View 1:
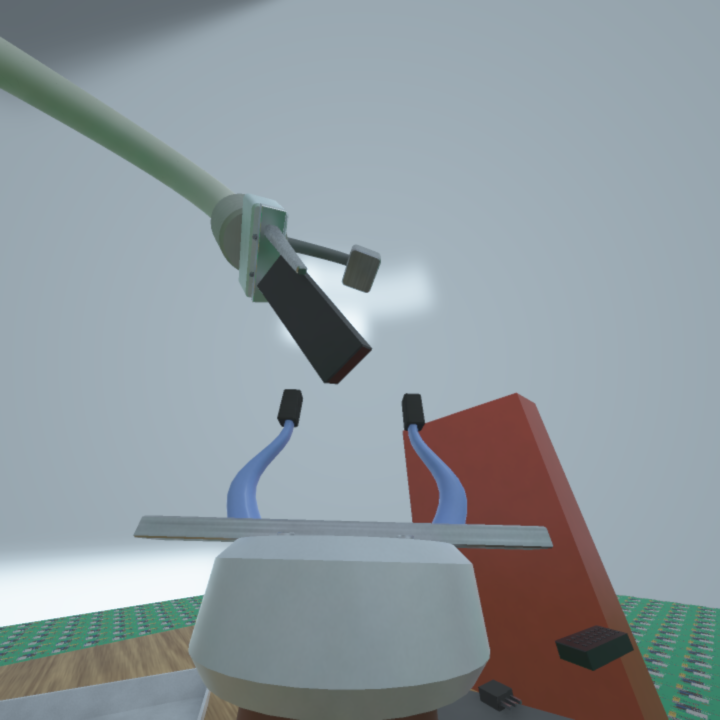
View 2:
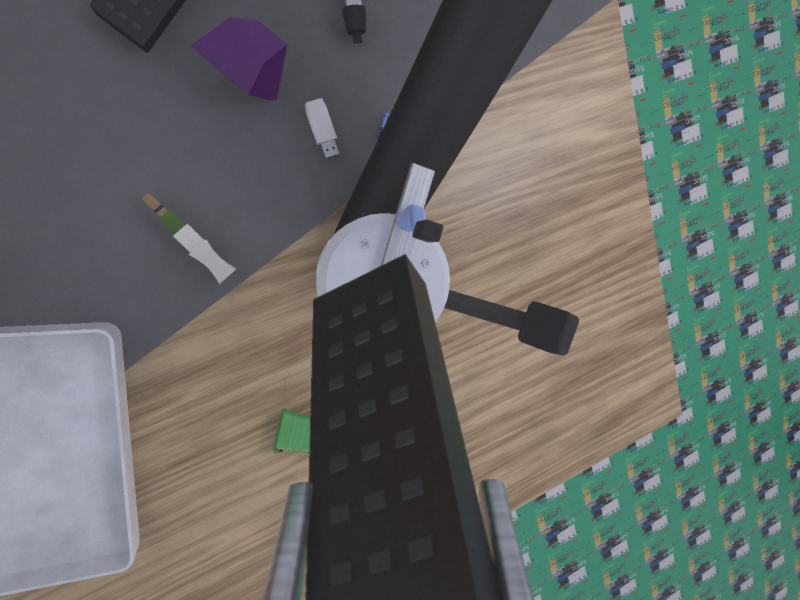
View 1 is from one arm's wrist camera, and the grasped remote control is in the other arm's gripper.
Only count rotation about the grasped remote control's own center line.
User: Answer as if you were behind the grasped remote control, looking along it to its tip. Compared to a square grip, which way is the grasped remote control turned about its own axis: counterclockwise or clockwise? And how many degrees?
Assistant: 27.9° counterclockwise

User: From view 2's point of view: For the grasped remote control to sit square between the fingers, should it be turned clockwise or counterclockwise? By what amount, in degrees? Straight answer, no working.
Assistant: 27.9° clockwise
